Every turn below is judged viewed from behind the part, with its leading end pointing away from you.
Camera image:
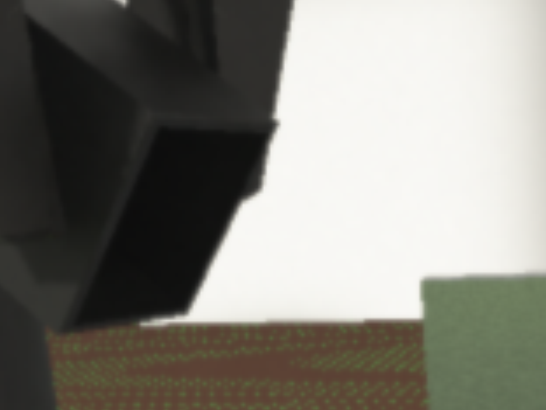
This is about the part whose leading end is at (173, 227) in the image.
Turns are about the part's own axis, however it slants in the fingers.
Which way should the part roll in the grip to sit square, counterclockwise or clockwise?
clockwise
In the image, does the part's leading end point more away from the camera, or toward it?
toward
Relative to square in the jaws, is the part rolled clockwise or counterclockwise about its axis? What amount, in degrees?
counterclockwise, 7 degrees
